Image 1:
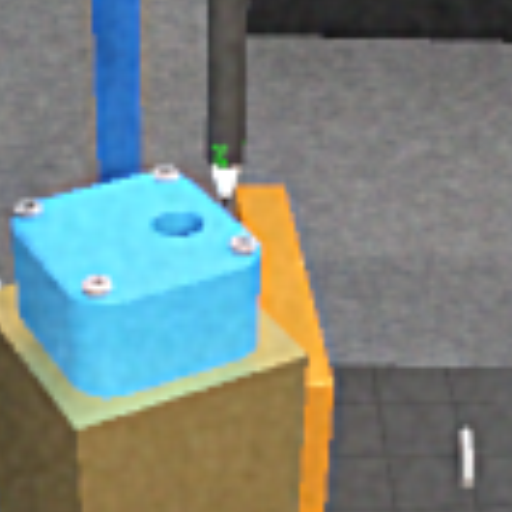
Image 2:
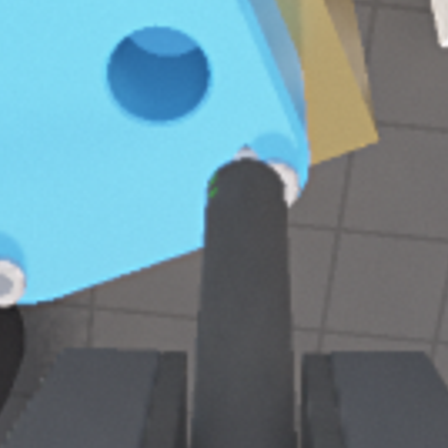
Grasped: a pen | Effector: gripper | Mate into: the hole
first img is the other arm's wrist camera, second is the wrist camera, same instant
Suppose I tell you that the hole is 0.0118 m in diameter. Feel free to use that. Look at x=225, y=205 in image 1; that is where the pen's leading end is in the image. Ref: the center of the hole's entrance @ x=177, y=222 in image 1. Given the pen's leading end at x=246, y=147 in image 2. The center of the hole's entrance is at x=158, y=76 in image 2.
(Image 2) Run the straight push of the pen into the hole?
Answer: Not yet. Shift the pen 10.5 mm left and 4.9 mm closer to the camera. Then push it straight in.
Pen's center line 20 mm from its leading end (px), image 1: x=225, y=124
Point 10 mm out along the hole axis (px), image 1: x=177, y=183
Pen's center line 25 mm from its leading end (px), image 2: x=245, y=257
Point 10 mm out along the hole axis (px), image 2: x=152, y=111
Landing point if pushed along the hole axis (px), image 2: x=246, y=122
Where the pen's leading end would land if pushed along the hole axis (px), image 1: x=224, y=232
